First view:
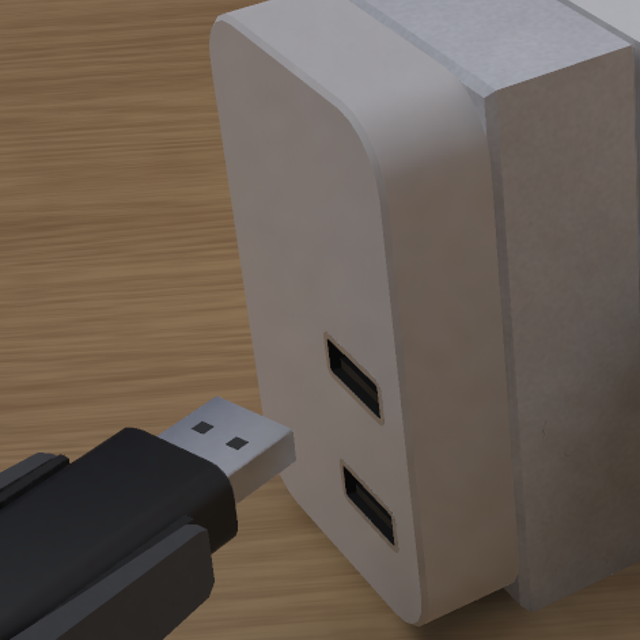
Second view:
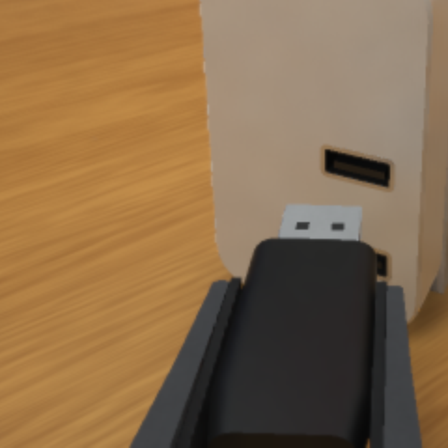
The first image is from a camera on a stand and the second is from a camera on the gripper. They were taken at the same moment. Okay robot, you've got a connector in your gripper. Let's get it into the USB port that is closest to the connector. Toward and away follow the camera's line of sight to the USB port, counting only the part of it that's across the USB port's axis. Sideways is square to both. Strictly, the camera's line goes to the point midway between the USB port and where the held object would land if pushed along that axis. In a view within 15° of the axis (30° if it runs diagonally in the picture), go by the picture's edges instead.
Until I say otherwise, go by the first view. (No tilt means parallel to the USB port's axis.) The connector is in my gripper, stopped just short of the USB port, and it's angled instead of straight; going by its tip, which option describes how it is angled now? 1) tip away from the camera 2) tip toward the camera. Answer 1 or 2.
1

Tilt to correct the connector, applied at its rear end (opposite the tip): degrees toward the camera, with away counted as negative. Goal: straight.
-18°

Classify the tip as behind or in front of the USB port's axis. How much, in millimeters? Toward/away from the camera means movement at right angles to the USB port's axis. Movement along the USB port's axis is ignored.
behind, 1.0 mm

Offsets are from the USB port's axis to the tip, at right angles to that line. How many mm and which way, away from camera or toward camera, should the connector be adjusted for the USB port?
1.0 mm toward the camera.

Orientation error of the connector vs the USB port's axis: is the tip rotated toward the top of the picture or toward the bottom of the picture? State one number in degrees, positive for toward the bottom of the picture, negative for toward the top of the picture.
-11

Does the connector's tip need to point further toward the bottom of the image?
Yes

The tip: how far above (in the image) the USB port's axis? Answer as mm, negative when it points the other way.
-1.2

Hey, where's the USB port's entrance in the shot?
(353, 378)

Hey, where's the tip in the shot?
(257, 427)

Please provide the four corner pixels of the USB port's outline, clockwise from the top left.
(326, 337), (377, 385), (381, 420), (331, 370)

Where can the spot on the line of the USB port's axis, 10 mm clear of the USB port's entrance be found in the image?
(276, 408)

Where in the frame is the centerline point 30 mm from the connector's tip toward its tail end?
(57, 567)

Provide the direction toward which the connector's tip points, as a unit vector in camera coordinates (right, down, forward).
[0.59, -0.41, 0.69]

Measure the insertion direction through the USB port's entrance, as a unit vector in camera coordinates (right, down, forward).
[0.84, -0.31, 0.45]

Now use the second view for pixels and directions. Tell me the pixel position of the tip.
(323, 216)

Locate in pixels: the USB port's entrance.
(356, 168)

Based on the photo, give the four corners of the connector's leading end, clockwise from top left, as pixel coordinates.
(285, 203), (362, 205), (361, 229), (286, 227)

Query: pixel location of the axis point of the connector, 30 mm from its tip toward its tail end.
(298, 367)

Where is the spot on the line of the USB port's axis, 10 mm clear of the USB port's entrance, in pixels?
(331, 199)

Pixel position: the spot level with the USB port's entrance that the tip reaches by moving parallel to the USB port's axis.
(356, 175)

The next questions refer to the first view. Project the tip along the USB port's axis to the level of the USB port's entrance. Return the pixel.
(354, 388)

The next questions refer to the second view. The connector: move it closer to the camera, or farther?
Closer
